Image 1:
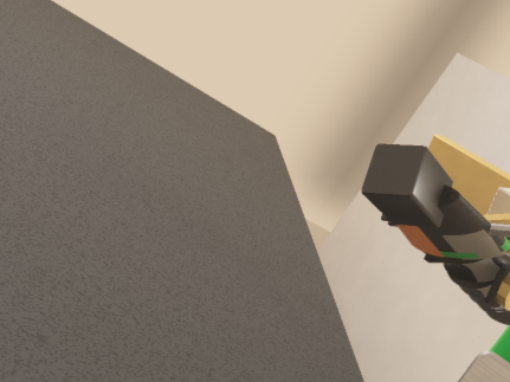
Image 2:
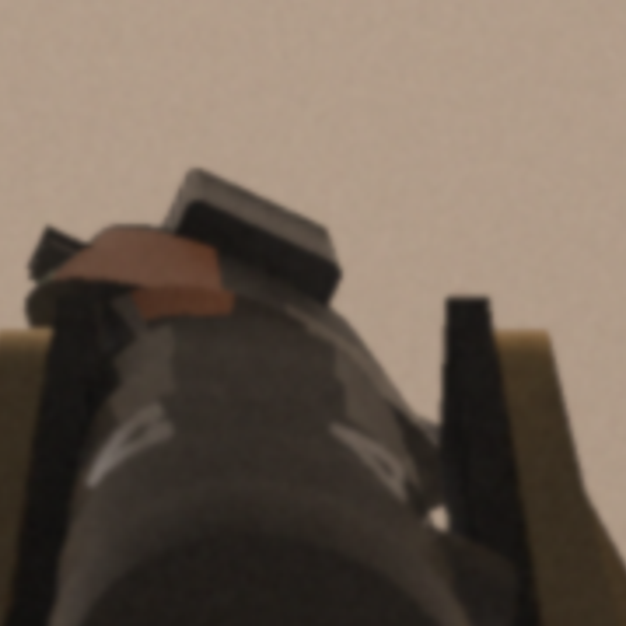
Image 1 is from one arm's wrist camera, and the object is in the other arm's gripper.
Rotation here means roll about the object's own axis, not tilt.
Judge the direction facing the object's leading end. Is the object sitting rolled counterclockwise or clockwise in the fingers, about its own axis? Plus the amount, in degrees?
25.4° counterclockwise

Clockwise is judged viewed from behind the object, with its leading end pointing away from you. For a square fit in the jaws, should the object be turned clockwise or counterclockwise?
counterclockwise
